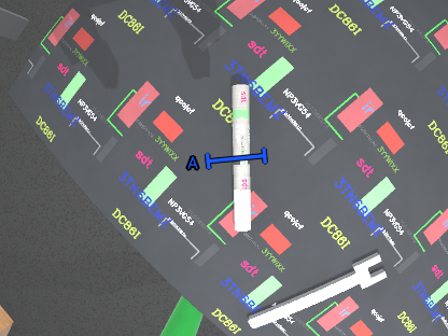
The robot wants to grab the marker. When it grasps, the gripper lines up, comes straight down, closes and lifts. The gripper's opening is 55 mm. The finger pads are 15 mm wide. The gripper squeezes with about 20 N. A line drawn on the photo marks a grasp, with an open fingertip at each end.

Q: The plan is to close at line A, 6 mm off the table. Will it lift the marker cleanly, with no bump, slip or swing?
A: Yes
